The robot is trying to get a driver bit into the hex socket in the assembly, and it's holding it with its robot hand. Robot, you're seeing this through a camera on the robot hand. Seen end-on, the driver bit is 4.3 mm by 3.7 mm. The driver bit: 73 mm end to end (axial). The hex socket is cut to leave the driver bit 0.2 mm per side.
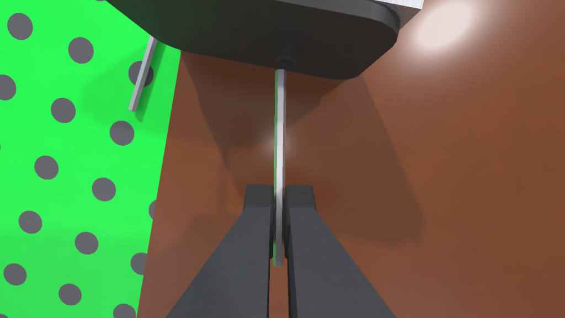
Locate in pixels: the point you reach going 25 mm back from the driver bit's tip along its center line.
[280, 136]
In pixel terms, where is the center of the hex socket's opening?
[287, 62]
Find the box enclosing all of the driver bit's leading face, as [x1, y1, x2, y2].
[275, 68, 286, 72]
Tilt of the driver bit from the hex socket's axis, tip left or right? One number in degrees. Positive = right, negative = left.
-9
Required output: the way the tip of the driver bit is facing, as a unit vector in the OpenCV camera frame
[0.01, -1.00, 0.01]
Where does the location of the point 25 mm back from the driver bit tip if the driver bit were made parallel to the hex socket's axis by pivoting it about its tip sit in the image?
[269, 136]
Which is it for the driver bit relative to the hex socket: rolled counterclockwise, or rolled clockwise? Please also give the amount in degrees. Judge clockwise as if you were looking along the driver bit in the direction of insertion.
Unclear from this view: probably between 36 deg clockwise and 5 deg counterclockwise. I'd look again from closer, or from another side.
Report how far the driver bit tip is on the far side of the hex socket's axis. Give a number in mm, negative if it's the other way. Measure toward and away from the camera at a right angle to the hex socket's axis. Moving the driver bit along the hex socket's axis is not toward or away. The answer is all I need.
1.1
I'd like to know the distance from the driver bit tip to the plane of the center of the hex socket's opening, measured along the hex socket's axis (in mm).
3.1
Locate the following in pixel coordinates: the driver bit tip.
[280, 70]
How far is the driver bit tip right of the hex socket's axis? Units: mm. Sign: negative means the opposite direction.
-1.9
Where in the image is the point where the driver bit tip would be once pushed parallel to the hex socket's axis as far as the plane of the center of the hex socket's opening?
[282, 62]
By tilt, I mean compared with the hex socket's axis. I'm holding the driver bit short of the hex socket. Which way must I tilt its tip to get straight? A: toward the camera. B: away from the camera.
A
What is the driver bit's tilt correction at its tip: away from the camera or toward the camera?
The tip needs 6° toward the camera.
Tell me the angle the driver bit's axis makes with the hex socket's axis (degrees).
11
